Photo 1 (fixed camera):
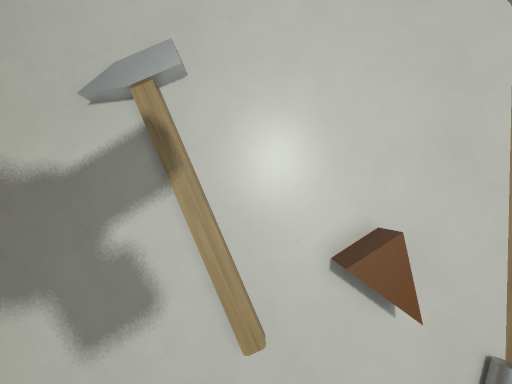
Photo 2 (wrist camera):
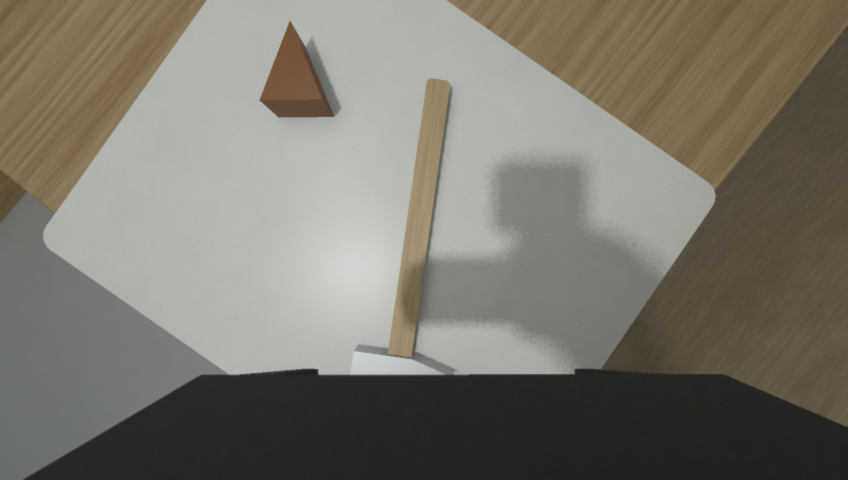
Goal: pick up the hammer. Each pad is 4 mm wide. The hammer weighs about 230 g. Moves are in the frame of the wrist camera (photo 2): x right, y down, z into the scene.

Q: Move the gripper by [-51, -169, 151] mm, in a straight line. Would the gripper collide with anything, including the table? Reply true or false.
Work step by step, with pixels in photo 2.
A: Path of the gripper's tip: [446, 374] to [368, 84]
Height above the table: 166 mm to 17 mm
After 203 mm, a finger hits the triangular plastic block at [296, 99].
Answer: true

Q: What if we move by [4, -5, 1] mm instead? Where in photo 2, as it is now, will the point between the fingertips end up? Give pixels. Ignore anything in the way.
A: [456, 361]

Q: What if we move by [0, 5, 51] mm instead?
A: [441, 351]

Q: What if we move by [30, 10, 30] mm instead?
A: [508, 373]

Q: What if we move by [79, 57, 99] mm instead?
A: [563, 412]
